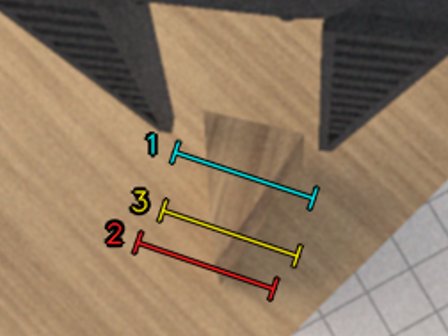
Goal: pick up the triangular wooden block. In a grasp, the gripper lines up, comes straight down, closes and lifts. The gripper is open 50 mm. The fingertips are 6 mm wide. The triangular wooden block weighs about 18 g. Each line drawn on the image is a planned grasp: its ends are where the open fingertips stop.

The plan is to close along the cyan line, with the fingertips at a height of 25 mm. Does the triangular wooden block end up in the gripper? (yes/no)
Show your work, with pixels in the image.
Open fingertips: (175, 152) and (313, 198)
Way in: clear.
The fingers overlap it by 8 mm from their tips.
Width at the pads: 25 mm
Once gripped, the pads press on it about 20° from head-on.
Weight: about 18 g
Center of mass: (242, 182), 1 mm horizontally from the middle of where it's gripped
The pads can hold that.
Answer: yes
